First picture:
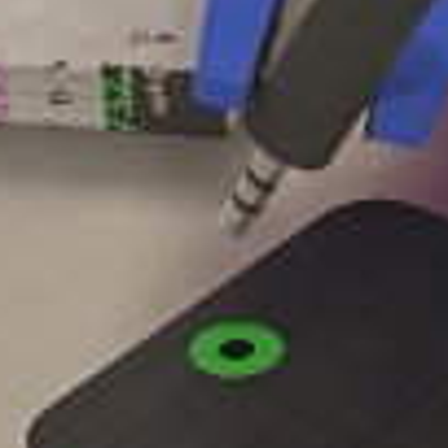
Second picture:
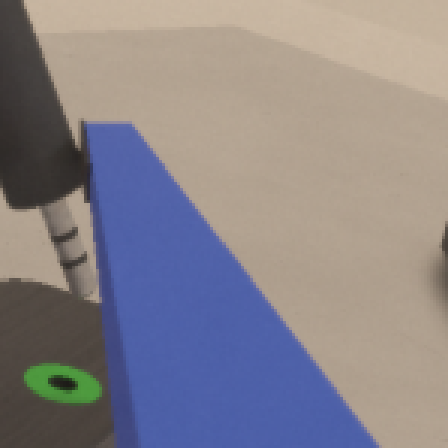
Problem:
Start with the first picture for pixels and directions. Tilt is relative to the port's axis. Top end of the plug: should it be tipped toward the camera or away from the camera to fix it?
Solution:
away
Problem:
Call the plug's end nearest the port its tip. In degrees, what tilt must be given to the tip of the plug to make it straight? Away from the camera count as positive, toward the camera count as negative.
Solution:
-6.9°
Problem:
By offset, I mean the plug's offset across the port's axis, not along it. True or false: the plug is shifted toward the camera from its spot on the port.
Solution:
False
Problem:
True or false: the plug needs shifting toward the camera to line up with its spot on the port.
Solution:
True
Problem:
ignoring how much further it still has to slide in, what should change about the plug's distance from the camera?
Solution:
make it closer
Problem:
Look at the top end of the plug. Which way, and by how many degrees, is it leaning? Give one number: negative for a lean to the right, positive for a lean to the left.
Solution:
-29.2°
